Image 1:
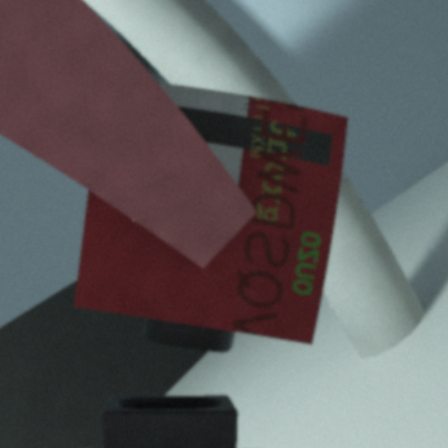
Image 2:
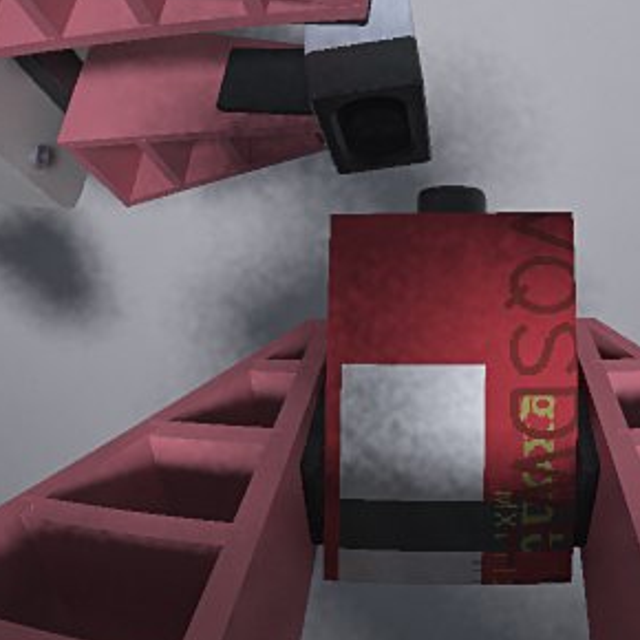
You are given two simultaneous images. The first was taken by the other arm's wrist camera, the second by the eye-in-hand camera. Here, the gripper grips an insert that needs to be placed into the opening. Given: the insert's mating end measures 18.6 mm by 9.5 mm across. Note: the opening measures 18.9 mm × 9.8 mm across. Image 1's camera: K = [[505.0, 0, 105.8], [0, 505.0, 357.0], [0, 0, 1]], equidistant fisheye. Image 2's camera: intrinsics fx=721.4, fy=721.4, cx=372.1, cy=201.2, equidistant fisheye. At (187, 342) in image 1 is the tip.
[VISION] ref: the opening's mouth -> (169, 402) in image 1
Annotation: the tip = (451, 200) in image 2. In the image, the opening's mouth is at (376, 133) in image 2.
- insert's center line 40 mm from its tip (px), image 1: (217, 146)
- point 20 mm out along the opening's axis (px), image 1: (168, 295)
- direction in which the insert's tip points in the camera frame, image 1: [-0.13, 0.95, 0.27]
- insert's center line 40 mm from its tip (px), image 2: (449, 486)
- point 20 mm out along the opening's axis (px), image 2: (392, 265)
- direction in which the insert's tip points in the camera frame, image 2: [0.02, -0.97, 0.22]
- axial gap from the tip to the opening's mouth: 10 mm
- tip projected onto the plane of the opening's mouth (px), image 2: (440, 136)
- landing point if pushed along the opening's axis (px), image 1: (187, 393)
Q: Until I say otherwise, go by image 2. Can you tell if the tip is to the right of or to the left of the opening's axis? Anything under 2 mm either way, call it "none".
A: right
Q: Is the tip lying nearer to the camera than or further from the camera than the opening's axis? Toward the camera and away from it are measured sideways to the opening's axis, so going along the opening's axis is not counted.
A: further
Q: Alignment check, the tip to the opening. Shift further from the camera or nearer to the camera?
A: nearer
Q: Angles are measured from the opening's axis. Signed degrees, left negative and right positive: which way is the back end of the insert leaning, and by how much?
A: -8°
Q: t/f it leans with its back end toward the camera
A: false
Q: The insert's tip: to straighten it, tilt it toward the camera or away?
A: Away, by 10°.
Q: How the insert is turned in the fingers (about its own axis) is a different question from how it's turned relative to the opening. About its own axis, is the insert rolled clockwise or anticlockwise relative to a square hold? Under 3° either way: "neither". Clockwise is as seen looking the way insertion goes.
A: neither
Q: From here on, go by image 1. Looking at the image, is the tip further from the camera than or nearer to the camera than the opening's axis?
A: further
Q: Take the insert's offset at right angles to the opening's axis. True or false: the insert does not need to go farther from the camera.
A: True
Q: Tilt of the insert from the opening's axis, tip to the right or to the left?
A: left
